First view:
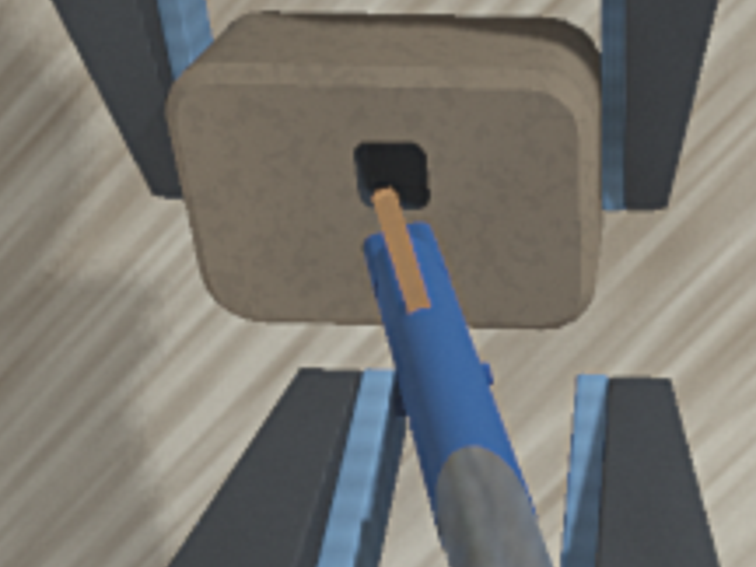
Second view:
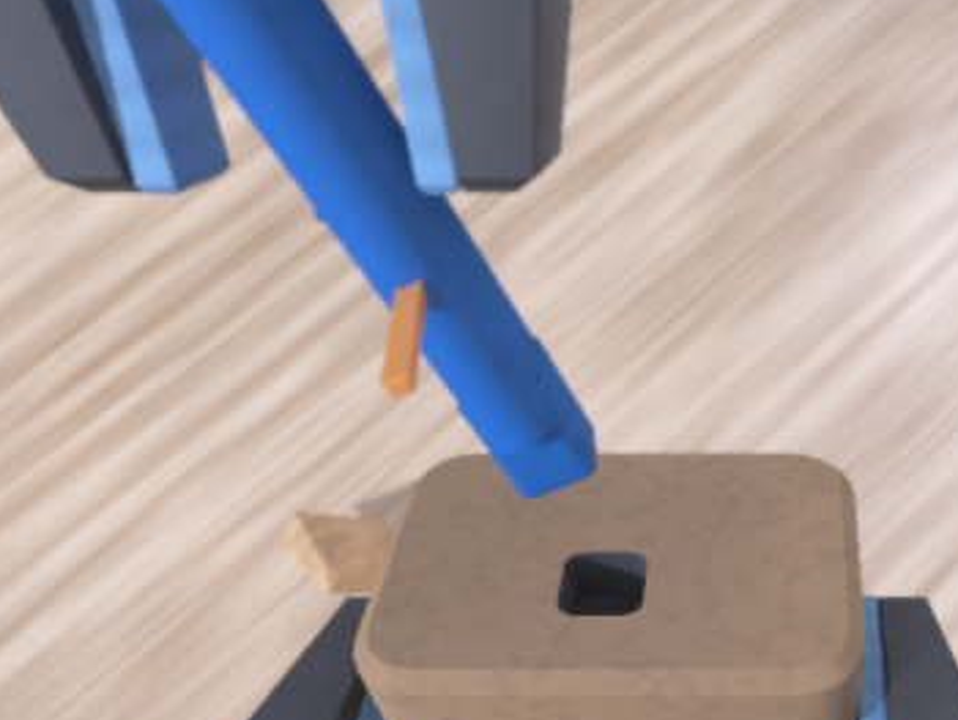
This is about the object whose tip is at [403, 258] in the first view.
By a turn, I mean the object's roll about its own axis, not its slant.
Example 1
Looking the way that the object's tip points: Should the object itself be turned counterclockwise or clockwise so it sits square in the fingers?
clockwise
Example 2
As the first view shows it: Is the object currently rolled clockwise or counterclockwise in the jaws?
counterclockwise
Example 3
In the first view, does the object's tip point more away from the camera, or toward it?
away
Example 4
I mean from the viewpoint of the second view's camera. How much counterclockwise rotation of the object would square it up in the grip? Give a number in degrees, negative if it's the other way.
-10
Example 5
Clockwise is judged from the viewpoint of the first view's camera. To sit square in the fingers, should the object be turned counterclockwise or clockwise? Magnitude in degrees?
clockwise, 10 degrees
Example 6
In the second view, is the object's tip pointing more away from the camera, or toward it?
away
